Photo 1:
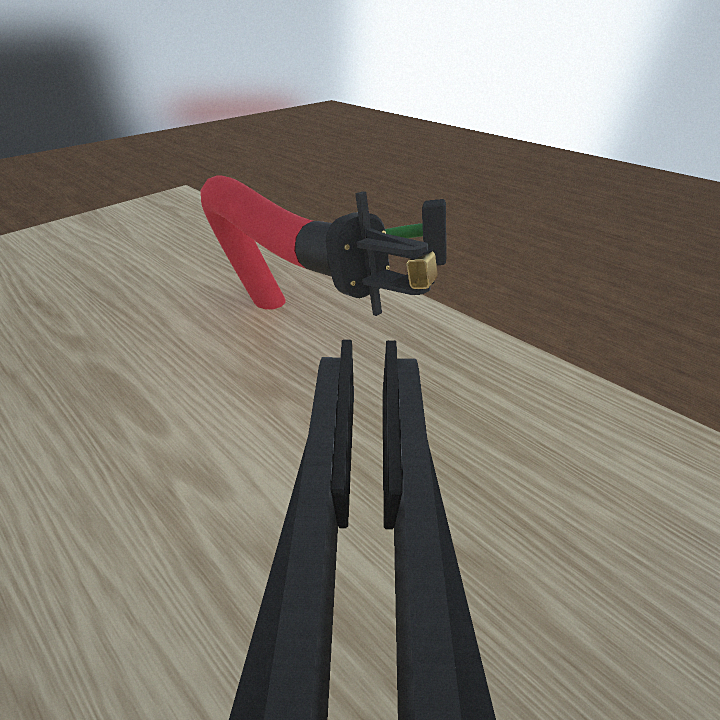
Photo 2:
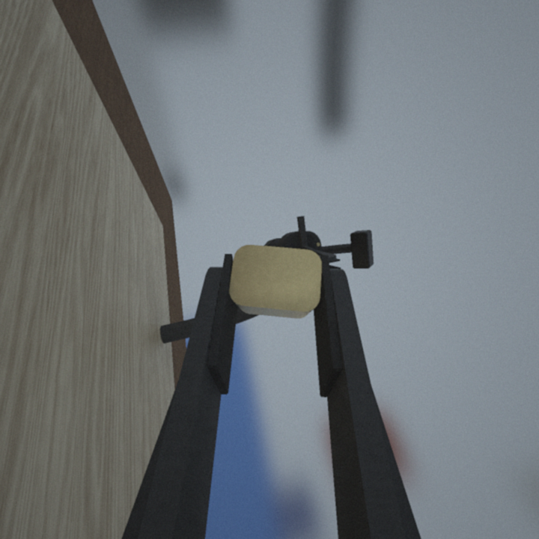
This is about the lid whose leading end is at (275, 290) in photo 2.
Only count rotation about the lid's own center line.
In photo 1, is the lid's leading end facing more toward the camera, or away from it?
Toward
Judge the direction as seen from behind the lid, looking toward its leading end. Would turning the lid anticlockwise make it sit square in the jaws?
Yes
